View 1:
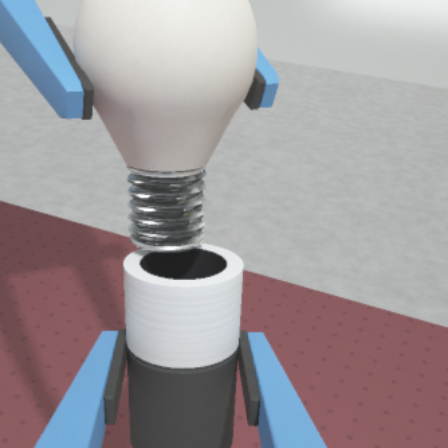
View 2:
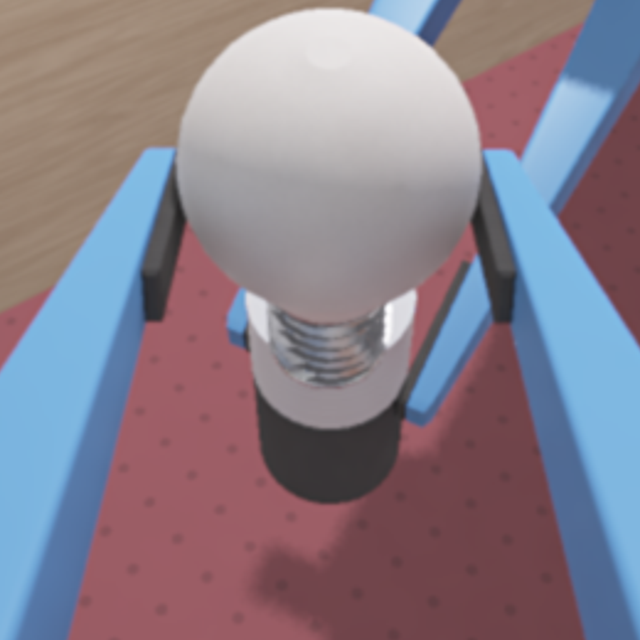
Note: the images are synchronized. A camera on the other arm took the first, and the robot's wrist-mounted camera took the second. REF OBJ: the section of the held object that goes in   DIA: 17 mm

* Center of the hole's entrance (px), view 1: (183, 262)
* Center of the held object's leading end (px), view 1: (166, 240)
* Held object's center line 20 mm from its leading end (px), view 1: (166, 146)
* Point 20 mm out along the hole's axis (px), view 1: (184, 165)
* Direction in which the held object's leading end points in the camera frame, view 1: [-0.01, 0.89, 0.46]
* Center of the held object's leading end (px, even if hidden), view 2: (328, 338)
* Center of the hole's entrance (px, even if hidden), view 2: (330, 290)
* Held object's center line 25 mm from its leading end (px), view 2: (328, 229)
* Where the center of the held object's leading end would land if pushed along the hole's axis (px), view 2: (328, 345)
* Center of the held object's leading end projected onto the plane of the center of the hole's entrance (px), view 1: (166, 248)
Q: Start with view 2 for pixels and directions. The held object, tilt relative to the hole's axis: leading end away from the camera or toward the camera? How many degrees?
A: 0 degrees
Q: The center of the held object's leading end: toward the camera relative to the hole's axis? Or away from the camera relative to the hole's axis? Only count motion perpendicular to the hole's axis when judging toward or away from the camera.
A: Toward
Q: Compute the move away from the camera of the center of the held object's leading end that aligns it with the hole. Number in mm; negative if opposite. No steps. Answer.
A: 9.2
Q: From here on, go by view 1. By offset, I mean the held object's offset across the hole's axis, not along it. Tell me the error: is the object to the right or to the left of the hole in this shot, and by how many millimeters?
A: To the left, 3.6 millimeters
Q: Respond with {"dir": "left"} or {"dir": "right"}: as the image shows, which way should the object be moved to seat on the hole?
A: {"dir": "right"}
